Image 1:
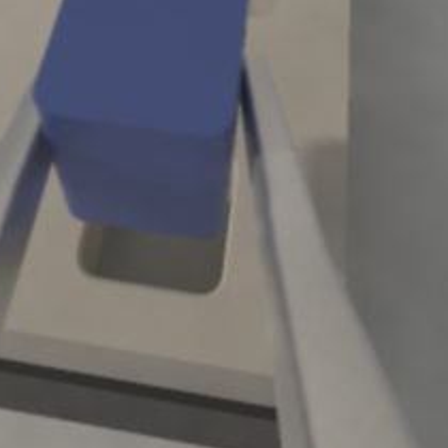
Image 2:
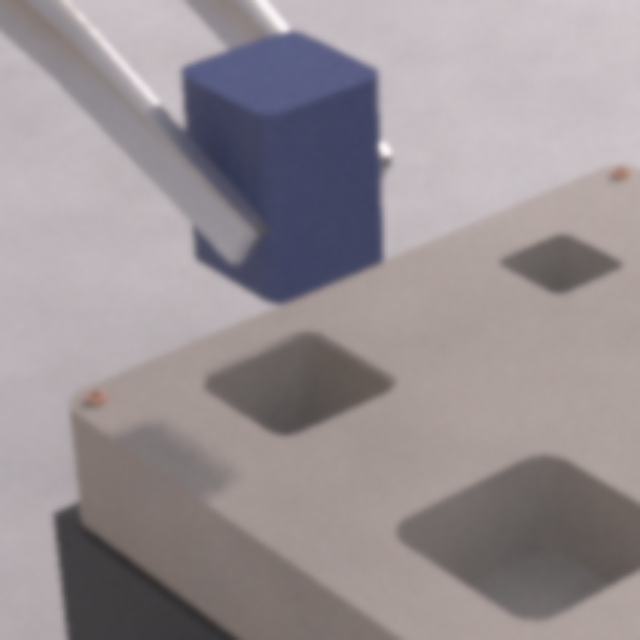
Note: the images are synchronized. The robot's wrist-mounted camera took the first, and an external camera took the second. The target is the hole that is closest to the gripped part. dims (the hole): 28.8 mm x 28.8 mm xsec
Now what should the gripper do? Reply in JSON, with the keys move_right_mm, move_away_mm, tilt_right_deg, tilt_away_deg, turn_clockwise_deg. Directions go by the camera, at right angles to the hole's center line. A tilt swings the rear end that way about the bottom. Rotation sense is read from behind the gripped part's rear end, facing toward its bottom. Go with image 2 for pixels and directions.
{"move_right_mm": 0.1, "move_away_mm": 0.0, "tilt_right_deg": 0, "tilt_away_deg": 0, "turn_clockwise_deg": 0}
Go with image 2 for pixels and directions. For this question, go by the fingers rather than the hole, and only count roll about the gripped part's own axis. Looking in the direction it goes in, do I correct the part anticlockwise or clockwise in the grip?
anticlockwise
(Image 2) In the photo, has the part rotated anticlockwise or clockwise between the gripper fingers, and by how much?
It has rotated 9° clockwise between the fingers.
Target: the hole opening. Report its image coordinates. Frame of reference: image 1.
(160, 210)
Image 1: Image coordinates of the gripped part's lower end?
(156, 152)
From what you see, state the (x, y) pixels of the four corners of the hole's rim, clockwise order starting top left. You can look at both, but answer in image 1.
(109, 135), (236, 154), (220, 296), (75, 272)
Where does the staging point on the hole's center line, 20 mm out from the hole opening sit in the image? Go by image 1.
(157, 170)
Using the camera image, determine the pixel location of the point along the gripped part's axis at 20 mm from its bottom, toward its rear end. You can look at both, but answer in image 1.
(152, 98)
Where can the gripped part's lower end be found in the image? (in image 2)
(289, 257)
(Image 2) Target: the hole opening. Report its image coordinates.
(296, 381)
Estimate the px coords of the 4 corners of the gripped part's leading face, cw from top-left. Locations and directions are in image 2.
(186, 254), (301, 208), (392, 259), (276, 308)
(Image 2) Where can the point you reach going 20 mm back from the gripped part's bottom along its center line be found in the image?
(284, 163)
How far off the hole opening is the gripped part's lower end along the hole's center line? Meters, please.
0.028 m
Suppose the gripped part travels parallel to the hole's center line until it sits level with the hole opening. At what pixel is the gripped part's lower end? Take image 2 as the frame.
(296, 381)
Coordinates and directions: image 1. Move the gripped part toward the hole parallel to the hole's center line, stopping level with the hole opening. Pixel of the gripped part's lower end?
(161, 210)
